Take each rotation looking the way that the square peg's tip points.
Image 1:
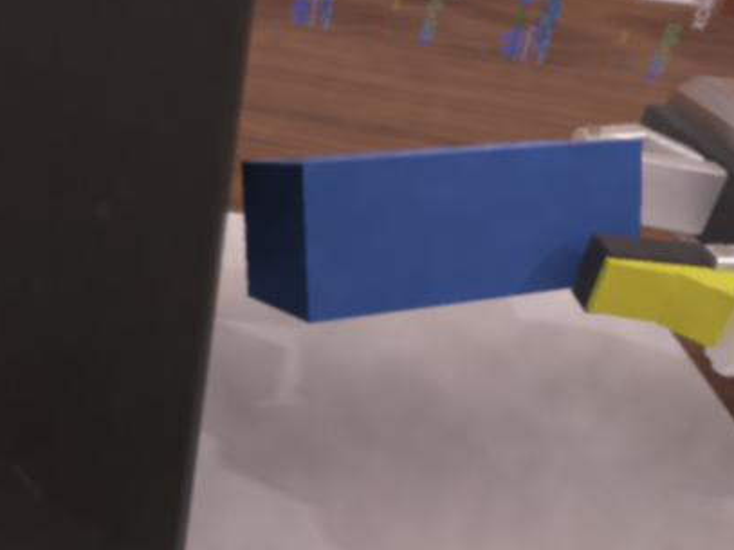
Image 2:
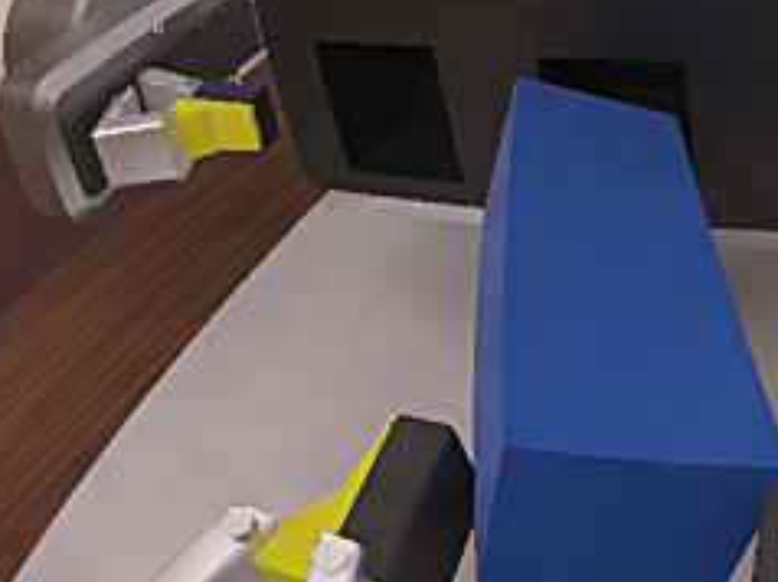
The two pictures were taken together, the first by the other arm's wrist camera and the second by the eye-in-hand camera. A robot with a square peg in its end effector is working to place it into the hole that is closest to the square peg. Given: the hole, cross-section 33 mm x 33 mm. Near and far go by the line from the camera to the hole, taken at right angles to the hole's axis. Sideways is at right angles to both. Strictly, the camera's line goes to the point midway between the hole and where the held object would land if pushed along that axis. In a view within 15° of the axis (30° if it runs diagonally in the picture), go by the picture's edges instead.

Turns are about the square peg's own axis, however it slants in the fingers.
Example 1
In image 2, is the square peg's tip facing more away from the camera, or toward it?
away
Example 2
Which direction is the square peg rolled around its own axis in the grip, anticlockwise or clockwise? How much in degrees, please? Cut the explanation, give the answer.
23° clockwise
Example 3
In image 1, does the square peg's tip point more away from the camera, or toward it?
toward
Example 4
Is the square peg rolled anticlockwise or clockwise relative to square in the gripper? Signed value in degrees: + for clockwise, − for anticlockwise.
23
